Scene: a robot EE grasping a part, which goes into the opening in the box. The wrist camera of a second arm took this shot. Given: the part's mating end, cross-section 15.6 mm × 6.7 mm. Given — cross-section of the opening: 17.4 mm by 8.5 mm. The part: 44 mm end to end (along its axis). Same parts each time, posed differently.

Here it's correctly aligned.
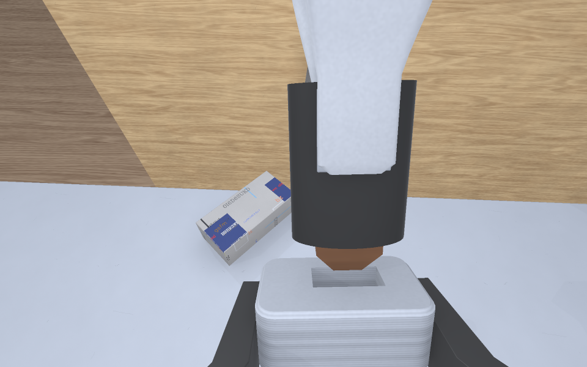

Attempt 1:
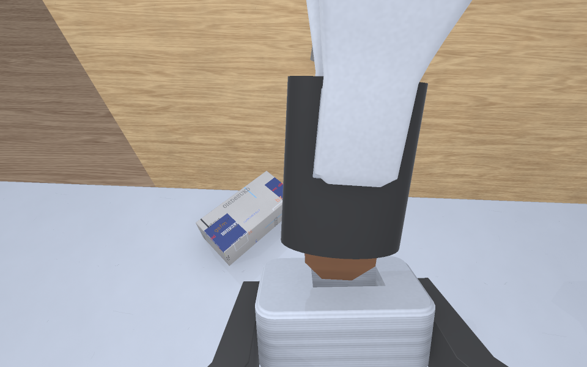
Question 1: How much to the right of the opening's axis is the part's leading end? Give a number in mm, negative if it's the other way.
-2
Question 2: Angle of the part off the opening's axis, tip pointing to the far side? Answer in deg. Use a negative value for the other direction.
0.2
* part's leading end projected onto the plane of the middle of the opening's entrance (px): [335, 286]
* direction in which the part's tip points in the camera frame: [-0.05, 0.96, 0.29]

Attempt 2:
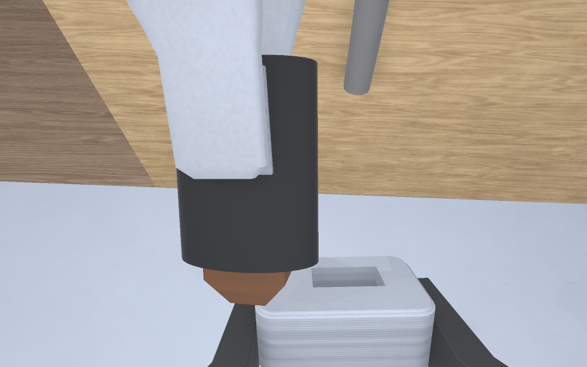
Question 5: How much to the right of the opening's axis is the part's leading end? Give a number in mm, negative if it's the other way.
-21
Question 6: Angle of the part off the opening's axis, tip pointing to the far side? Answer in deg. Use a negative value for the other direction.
-9.0
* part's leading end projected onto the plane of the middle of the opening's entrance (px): [252, 324]
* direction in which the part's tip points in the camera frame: [0.02, 0.99, 0.12]

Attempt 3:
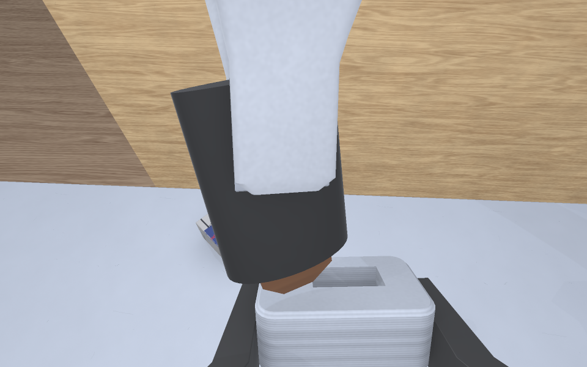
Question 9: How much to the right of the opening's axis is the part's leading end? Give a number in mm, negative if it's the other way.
-12
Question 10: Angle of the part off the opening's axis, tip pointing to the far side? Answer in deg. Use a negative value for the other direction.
9.3
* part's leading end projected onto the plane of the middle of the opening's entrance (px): [296, 299]
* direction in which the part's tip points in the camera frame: [0.15, 0.90, 0.41]

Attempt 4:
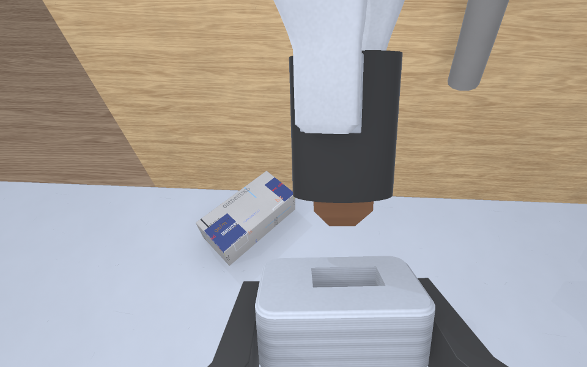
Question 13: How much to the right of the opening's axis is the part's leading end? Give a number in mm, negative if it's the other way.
-2
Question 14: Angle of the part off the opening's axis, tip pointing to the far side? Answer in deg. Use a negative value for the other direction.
0.0
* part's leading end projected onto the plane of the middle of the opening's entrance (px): [340, 254]
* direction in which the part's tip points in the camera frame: [0.03, 0.96, 0.27]

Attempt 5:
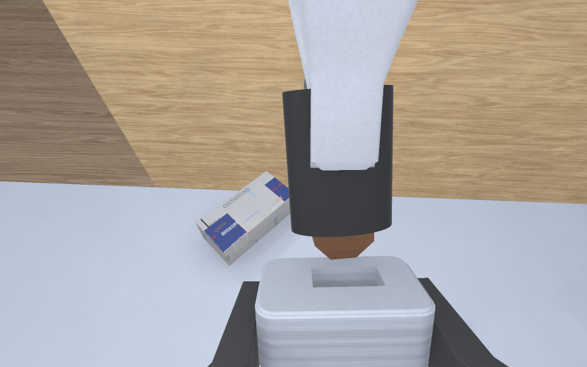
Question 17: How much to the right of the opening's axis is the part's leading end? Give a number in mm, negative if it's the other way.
-1
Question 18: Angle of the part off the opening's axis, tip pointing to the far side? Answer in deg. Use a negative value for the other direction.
-2.7
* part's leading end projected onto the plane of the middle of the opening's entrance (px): [342, 262]
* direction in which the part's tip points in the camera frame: [0.06, 0.97, 0.22]

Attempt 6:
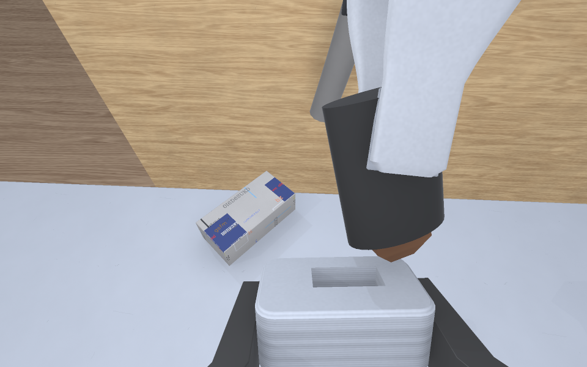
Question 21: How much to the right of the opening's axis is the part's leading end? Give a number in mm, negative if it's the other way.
13
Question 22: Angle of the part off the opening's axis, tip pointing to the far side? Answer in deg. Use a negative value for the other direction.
9.5
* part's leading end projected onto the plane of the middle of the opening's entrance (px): [398, 261]
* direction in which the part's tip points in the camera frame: [0.23, 0.90, 0.37]

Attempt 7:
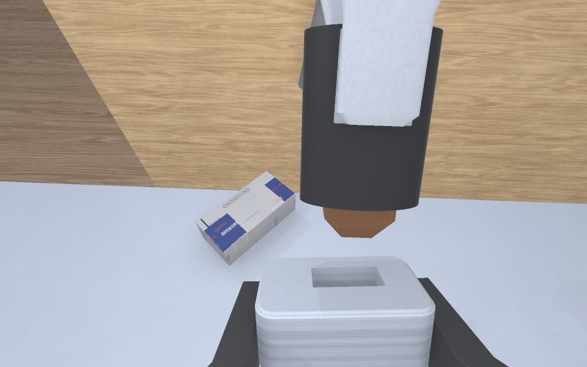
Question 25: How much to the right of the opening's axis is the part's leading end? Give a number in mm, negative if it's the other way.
2
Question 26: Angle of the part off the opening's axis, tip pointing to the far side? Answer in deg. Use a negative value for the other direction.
-0.6
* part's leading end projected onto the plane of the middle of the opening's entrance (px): [353, 279]
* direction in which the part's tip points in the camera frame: [-0.02, 0.96, 0.27]
